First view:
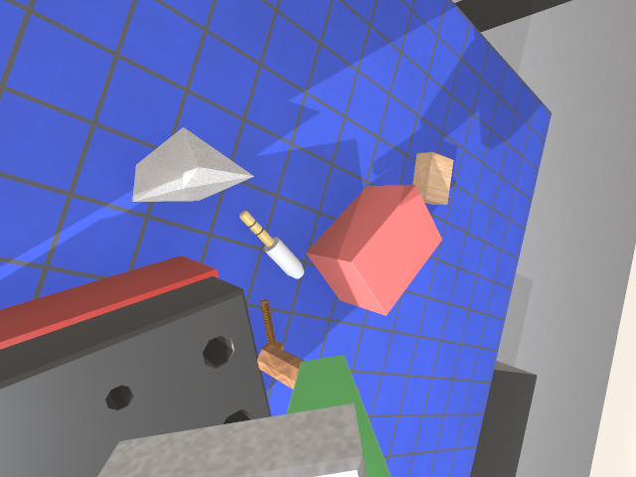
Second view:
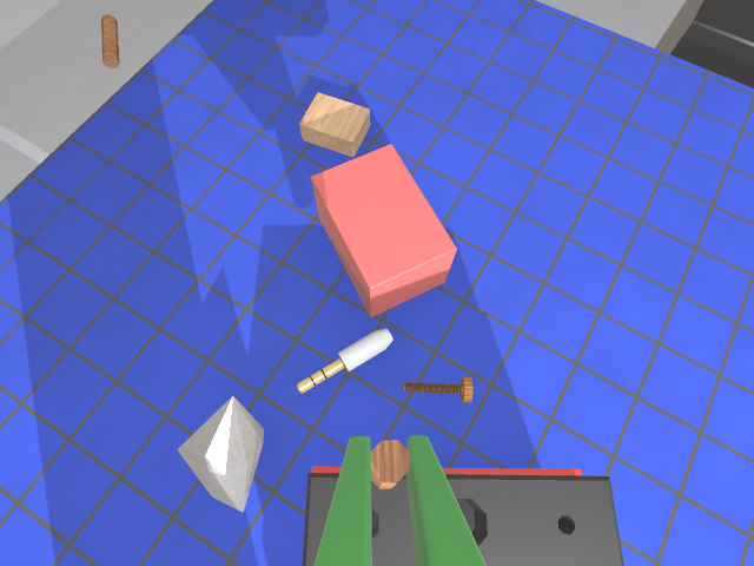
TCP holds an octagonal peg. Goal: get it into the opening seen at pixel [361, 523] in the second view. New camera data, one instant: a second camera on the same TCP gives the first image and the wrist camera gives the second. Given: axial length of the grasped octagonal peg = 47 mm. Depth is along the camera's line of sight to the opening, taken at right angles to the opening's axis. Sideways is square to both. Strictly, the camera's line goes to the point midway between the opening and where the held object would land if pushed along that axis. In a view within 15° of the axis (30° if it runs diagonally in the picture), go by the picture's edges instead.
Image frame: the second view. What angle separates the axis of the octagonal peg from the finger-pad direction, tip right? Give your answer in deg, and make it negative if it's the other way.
0
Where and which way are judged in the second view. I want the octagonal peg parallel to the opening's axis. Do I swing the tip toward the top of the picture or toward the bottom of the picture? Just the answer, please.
up
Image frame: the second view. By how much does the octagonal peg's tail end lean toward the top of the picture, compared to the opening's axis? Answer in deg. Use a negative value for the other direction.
4
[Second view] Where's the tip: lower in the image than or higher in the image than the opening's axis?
higher
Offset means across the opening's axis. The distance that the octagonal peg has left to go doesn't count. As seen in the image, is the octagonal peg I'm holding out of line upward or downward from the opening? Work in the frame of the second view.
upward
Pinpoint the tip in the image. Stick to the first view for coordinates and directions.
x=268, y=358
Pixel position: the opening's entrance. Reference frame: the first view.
x=218, y=351
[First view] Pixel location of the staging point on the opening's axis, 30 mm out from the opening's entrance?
x=253, y=379
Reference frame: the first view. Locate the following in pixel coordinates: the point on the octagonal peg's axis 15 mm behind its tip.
x=290, y=369
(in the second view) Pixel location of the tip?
x=385, y=472
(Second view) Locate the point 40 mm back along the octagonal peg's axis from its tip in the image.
x=389, y=462
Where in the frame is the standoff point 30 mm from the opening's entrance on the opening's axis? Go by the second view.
x=358, y=532
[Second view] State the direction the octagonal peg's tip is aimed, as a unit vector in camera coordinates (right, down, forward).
[-0.02, 0.43, 0.90]
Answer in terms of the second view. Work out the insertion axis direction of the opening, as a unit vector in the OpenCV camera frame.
[-0.01, 0.37, 0.93]
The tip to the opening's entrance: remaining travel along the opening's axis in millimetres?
8.0 mm
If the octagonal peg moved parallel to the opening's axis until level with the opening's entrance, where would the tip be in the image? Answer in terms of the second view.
x=384, y=472
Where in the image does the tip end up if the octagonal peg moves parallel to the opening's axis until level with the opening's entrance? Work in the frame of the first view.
x=259, y=352
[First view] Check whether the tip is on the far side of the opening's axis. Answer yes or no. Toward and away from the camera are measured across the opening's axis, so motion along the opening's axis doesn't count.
yes
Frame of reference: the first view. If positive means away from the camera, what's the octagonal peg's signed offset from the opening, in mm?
+16.9 mm
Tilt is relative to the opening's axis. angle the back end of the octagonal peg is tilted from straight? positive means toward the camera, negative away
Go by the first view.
-3°
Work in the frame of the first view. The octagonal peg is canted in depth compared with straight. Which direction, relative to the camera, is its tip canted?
Toward the camera
